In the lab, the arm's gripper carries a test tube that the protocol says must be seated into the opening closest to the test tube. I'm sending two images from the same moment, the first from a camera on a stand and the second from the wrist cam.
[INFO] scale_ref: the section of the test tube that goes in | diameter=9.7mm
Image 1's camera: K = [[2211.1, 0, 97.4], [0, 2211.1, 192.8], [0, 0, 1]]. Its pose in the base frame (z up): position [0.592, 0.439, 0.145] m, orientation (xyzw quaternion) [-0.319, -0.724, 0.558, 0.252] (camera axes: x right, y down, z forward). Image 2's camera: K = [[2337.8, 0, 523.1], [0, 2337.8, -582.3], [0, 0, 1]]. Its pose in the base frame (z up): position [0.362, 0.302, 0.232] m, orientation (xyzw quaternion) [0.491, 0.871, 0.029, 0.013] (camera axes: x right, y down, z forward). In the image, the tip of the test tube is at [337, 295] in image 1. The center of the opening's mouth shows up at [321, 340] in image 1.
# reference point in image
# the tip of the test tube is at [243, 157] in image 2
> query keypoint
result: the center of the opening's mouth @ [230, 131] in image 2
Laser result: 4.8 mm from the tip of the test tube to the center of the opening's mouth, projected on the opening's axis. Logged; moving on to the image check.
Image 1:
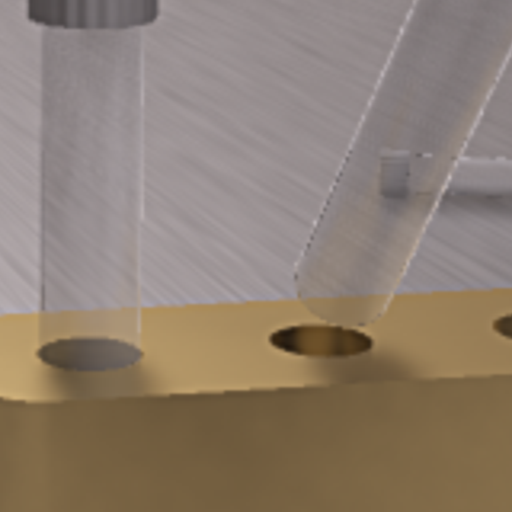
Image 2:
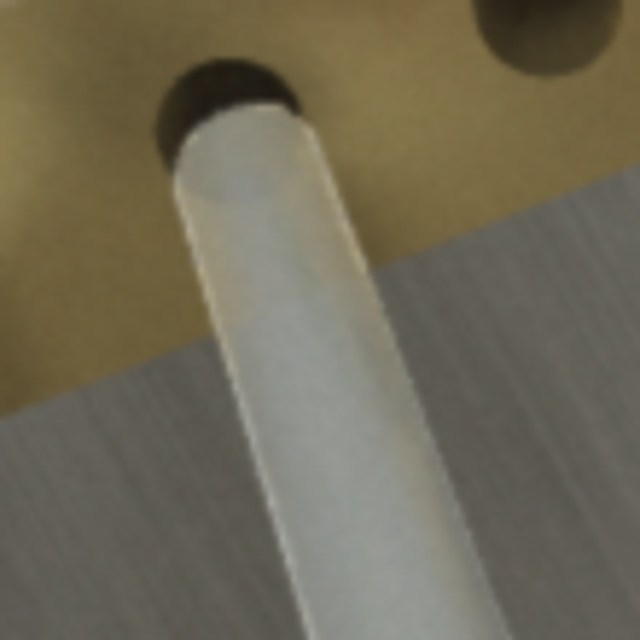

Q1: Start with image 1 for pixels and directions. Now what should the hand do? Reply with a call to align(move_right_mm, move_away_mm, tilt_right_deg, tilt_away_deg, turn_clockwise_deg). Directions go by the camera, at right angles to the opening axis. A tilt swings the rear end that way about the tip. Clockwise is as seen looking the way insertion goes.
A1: align(-1.4, 0.1, -18, 24, 0)
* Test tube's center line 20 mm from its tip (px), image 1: [408, 142]
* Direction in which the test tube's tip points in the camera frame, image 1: [-0.26, 0.74, 0.62]
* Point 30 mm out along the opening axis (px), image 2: [165, 330]
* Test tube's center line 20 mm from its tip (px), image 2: [323, 389]
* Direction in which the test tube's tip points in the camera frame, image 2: [-0.34, -0.41, 0.85]
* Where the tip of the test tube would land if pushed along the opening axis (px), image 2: [251, 131]
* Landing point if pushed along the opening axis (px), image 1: [335, 341]
